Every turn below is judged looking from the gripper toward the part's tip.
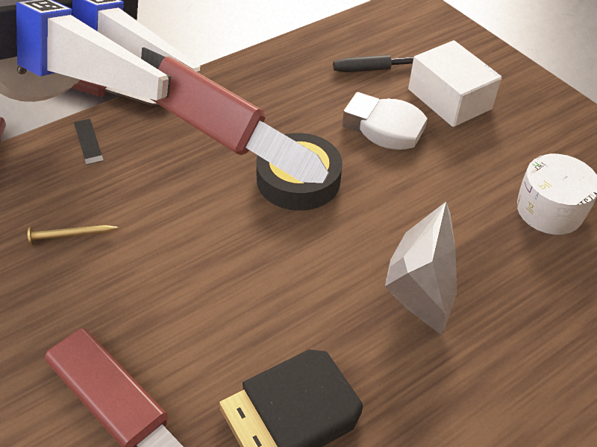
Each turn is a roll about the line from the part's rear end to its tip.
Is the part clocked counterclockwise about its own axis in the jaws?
yes
